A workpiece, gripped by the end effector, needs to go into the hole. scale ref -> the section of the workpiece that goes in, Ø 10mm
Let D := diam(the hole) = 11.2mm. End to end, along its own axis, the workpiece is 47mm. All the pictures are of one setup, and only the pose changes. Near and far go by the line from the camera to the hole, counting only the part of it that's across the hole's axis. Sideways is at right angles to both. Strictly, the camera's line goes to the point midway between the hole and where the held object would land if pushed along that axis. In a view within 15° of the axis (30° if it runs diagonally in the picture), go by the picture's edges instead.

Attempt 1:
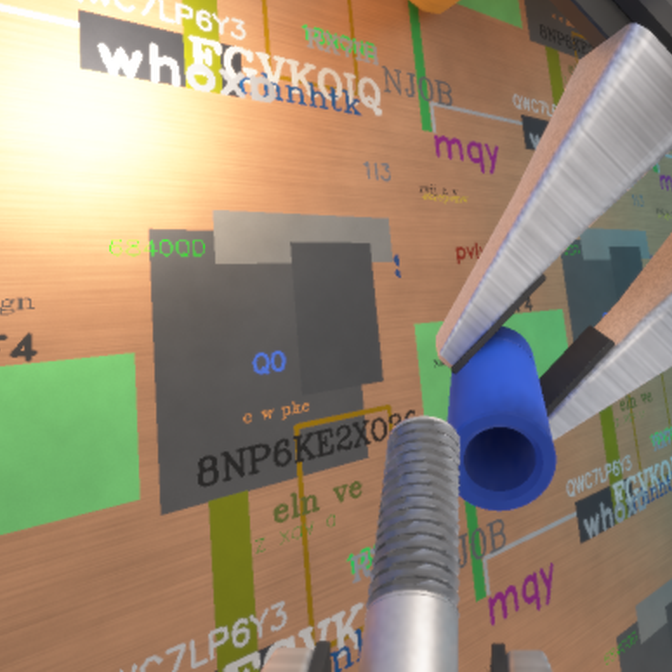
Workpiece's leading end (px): [424, 438]
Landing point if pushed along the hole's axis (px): [428, 412]

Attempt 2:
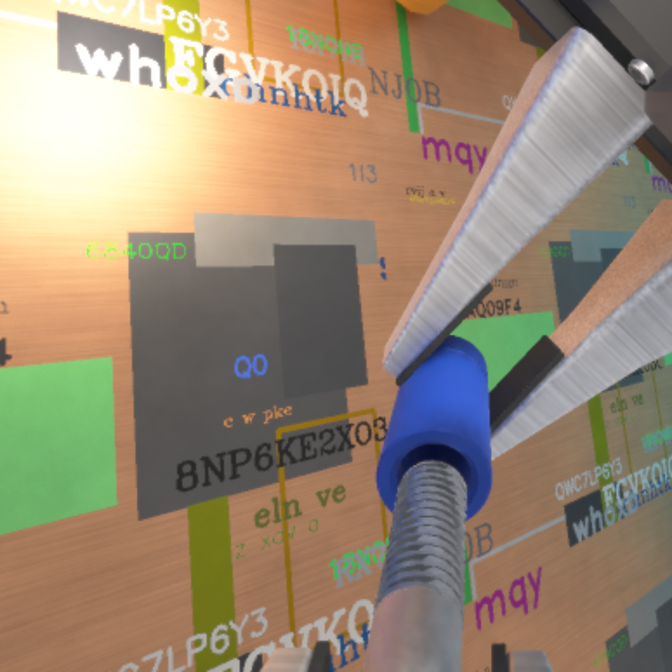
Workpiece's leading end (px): [432, 488]
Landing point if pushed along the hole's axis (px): [433, 480]

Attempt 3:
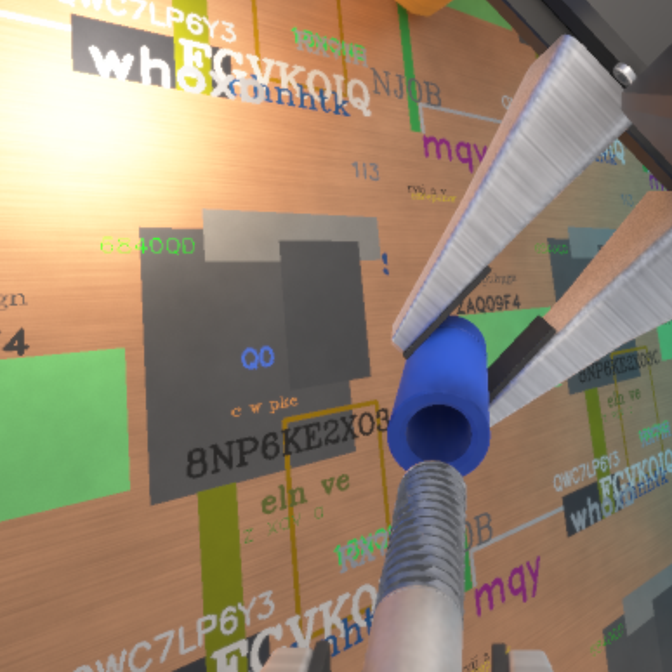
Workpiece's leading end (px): [432, 488]
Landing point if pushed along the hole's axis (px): [438, 437]

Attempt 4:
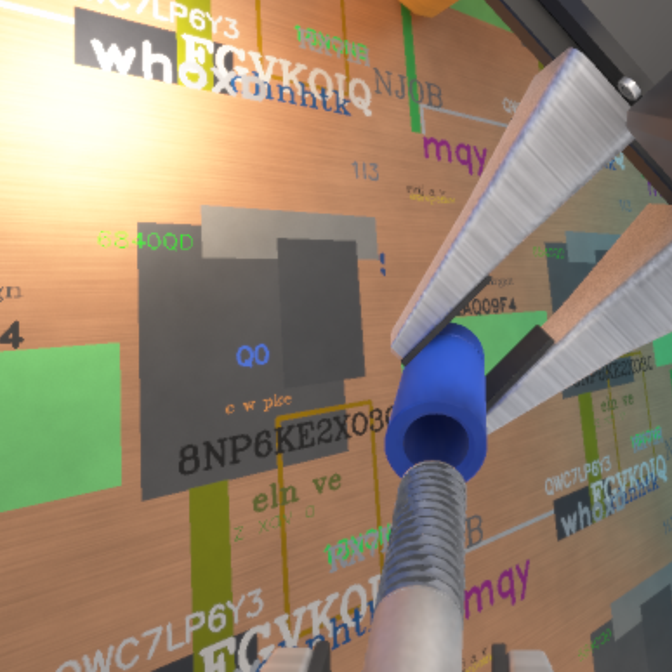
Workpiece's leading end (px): [432, 488]
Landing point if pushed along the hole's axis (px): [438, 437]

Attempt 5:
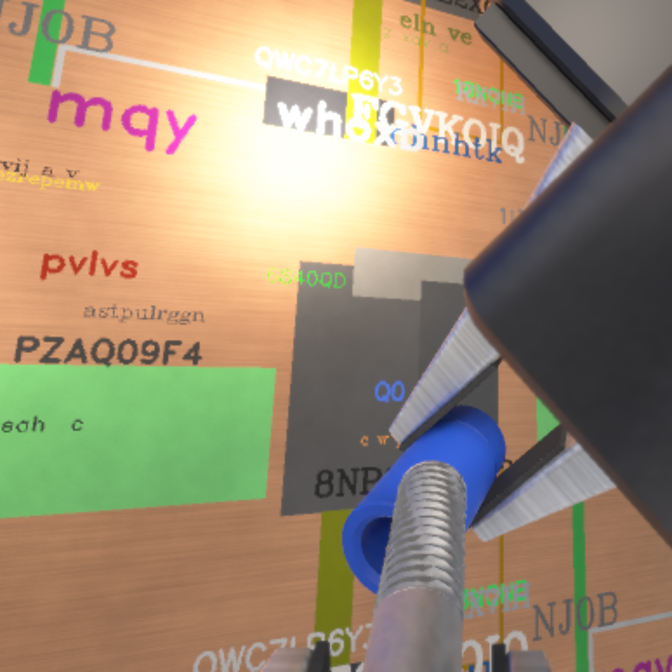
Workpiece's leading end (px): [432, 488]
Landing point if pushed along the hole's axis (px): [437, 482]

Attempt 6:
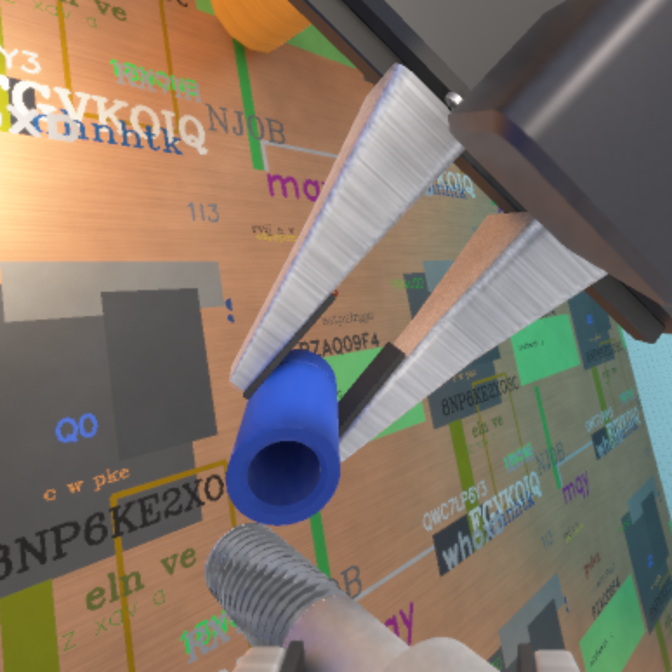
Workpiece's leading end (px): [240, 559]
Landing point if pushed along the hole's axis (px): [253, 498]

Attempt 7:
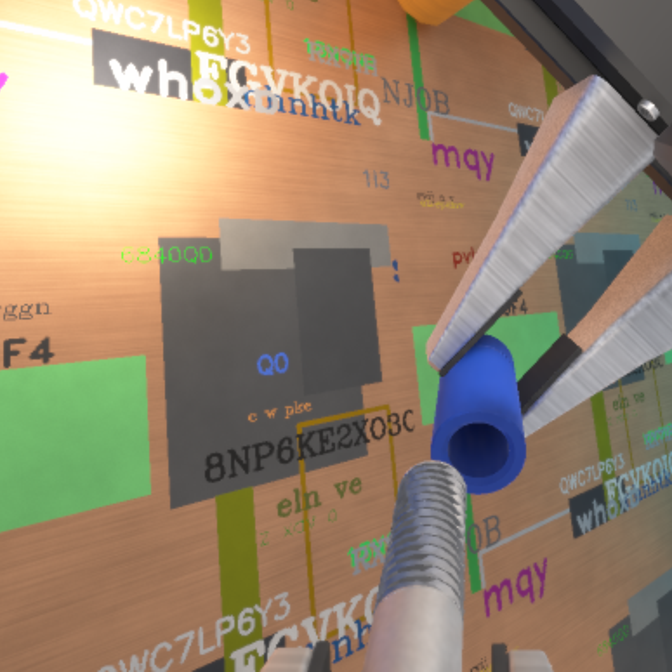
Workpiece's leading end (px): [432, 488]
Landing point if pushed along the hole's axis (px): [440, 419]
